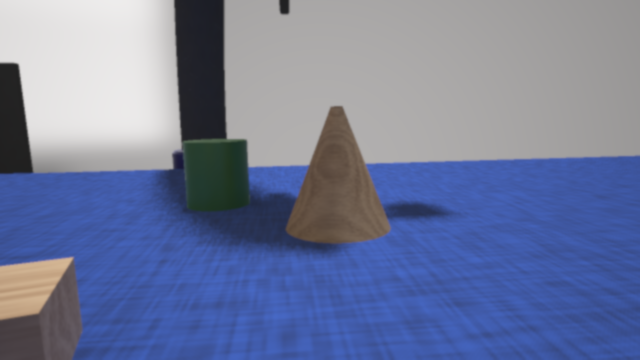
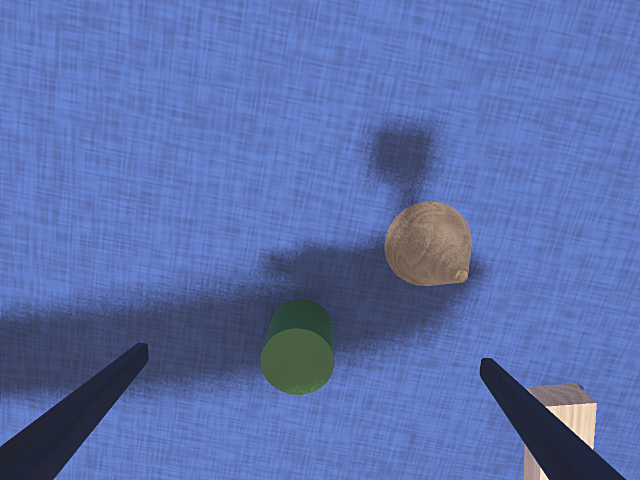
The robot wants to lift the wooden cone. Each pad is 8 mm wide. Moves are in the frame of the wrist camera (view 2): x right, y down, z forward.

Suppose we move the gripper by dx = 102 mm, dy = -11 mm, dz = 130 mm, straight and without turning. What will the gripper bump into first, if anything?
Nothing
